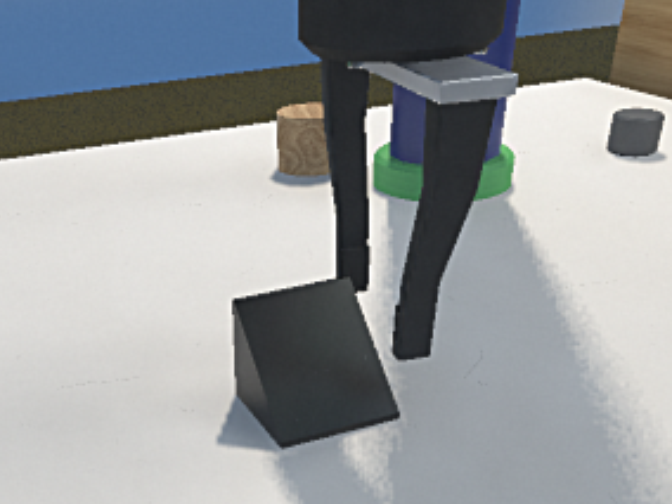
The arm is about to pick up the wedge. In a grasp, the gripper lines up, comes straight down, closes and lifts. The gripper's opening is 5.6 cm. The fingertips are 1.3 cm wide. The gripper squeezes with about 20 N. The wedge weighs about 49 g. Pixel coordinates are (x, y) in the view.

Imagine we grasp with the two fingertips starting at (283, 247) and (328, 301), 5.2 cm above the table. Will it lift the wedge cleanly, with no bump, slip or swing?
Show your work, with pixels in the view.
Way in: clear.
Between the pads: nothing. They close 0.9 cm short of it.
Answer: No.
